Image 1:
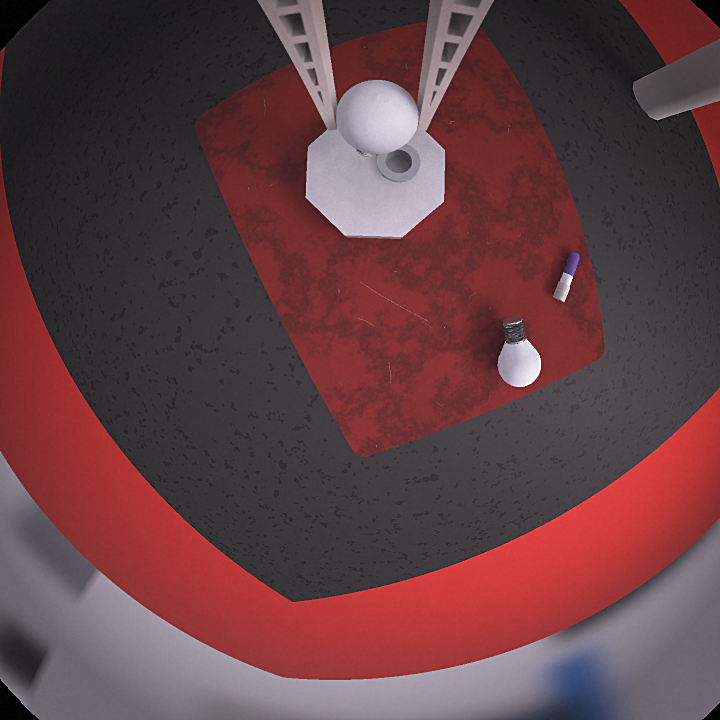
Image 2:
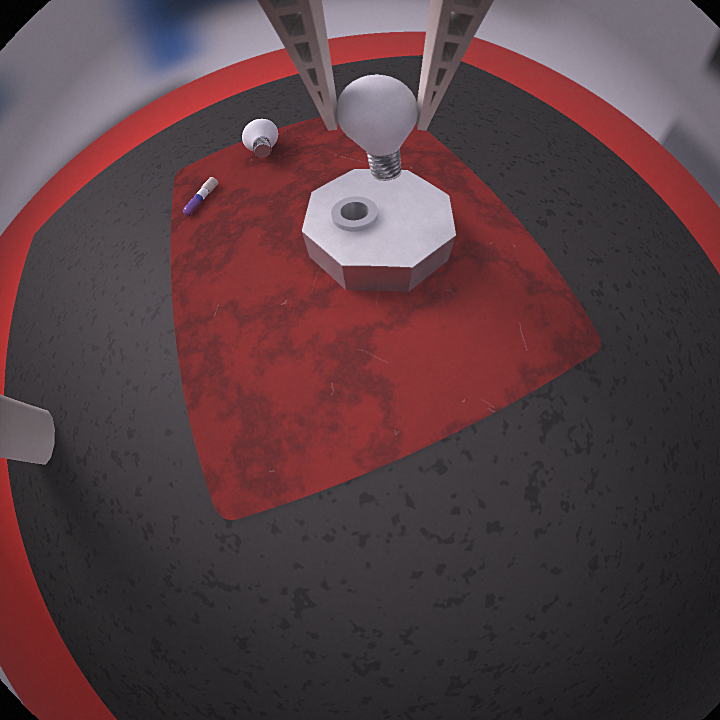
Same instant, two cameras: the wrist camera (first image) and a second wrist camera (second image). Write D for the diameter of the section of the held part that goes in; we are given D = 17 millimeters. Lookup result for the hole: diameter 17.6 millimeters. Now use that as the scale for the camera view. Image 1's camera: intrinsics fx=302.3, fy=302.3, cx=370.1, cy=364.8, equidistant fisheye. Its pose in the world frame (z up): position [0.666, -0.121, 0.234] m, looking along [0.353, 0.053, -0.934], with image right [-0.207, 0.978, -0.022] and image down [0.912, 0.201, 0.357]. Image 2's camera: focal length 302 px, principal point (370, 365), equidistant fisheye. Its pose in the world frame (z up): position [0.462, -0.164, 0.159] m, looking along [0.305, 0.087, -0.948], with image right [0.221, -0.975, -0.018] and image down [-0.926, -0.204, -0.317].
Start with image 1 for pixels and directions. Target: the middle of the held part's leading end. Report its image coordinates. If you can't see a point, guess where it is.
(368, 144)

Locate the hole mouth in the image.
(398, 161)

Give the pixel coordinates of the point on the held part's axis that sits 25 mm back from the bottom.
(373, 128)

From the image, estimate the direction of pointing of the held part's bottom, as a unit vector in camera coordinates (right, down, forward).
[-0.10, -0.35, 0.93]

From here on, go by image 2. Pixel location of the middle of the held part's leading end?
(386, 172)

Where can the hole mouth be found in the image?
(354, 210)

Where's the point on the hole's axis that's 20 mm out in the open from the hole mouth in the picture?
(352, 186)

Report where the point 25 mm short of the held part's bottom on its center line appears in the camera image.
(380, 134)

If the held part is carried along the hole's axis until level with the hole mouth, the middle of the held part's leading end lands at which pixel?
(385, 211)

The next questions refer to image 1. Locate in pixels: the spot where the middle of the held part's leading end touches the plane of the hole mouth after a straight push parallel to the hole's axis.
(370, 159)

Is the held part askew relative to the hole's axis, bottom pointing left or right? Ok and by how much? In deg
Left, 7 deg

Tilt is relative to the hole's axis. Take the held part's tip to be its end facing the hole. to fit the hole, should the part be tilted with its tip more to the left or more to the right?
right

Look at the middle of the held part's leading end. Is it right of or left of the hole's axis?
Left

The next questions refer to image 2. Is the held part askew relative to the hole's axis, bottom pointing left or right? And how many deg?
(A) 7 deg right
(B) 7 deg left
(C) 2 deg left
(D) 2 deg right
A

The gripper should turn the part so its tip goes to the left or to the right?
So the tip goes to the left.

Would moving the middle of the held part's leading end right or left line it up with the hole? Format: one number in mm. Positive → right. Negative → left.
-18.8

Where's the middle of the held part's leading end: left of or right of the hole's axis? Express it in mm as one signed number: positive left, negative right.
-18.8
